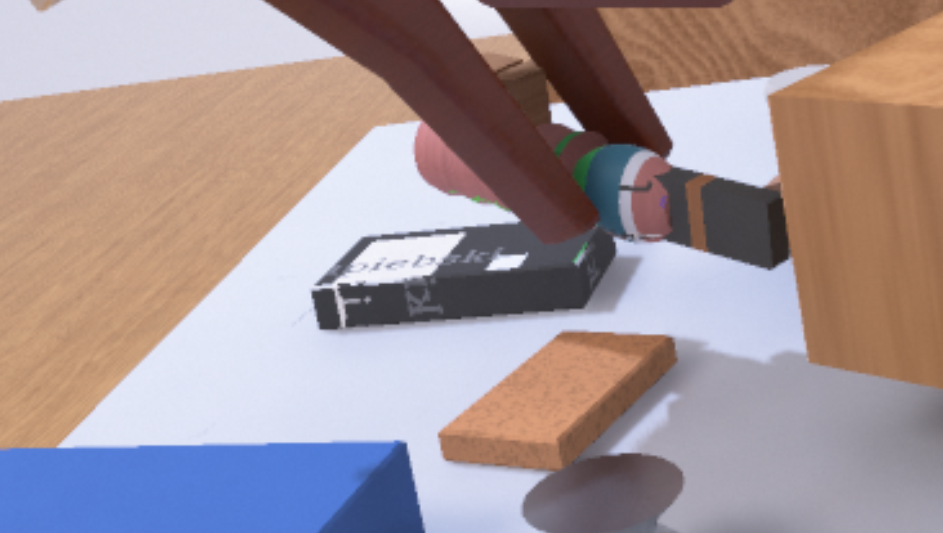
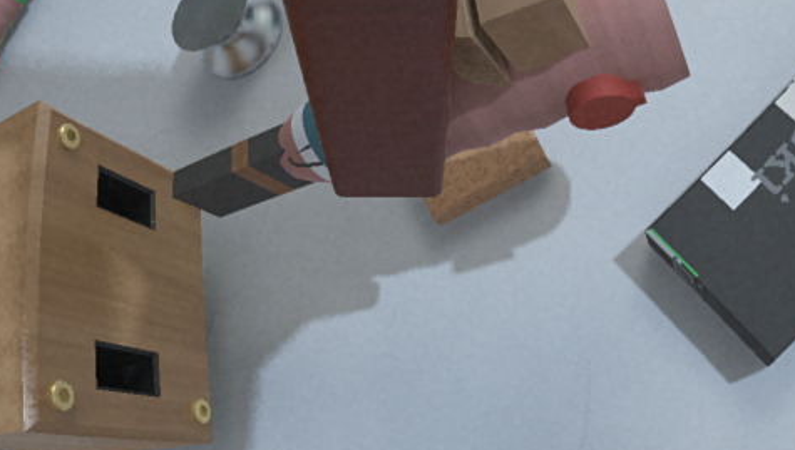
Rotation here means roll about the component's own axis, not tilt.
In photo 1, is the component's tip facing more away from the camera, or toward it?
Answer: toward
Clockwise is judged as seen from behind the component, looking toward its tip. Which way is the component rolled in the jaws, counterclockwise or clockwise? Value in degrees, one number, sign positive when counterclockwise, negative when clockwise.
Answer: 14
